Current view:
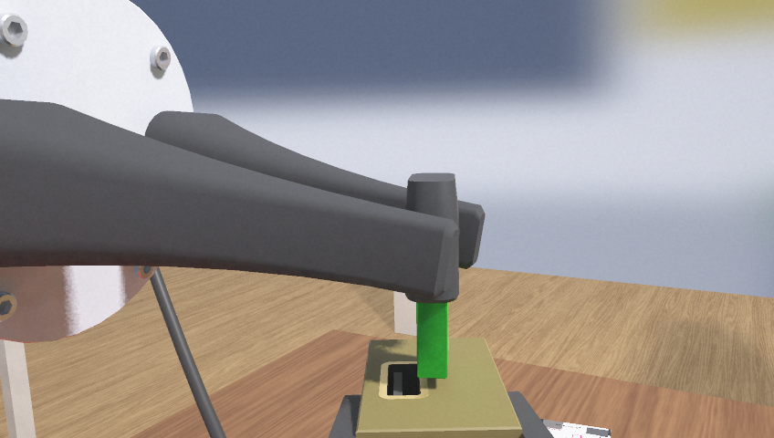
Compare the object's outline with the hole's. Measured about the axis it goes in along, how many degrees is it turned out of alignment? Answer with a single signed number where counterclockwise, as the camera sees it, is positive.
-5 degrees

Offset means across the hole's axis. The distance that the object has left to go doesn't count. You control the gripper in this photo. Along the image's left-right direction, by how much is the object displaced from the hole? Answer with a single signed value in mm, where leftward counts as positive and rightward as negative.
-5 mm

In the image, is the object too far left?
No

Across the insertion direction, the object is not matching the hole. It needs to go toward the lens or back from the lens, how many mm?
Toward the lens, 1 mm.

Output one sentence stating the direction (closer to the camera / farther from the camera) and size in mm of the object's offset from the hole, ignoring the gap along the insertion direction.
The object is 1 mm farther from the camera.

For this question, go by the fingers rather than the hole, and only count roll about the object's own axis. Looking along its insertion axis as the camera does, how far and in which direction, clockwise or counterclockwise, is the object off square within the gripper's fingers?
It's 13° counterclockwise off square in the fingers.

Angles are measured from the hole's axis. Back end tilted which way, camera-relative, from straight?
Toward the camera.

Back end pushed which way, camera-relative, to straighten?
Away from the camera.

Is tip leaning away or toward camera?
away
